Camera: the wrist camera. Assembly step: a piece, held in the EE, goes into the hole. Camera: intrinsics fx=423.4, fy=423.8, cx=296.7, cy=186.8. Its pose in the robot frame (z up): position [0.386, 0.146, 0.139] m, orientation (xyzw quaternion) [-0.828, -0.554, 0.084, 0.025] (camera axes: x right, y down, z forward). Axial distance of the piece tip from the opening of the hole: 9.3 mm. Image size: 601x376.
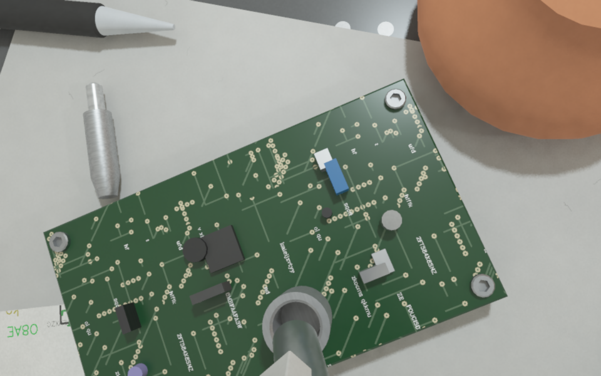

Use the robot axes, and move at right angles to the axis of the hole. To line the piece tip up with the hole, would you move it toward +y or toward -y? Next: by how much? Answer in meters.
0.0003 m -y
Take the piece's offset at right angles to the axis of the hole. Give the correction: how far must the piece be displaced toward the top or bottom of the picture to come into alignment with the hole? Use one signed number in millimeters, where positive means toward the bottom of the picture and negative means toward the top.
-1.5 mm
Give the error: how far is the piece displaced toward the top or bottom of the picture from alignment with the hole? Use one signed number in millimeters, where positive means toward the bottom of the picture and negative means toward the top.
+1.5 mm
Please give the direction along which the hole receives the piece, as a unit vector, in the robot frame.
[0.00, 0.00, -1.00]
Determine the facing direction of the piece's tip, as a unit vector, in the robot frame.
[-0.36, -0.08, -0.93]
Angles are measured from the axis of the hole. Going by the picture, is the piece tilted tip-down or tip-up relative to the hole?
tip-up
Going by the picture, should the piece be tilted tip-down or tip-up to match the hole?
tip-down
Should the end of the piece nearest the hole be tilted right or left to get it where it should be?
right
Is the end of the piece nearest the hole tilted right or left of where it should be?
left
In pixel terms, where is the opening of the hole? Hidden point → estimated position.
[295, 326]
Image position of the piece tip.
[295, 341]
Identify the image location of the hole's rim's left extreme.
[272, 326]
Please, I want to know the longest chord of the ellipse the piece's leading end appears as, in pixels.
46
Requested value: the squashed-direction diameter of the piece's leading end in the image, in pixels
41
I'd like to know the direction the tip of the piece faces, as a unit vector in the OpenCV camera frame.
[-0.11, -0.17, 0.98]
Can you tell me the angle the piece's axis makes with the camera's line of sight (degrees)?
30
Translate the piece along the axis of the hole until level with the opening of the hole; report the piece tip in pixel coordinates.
[299, 333]
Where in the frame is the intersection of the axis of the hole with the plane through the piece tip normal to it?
[291, 334]
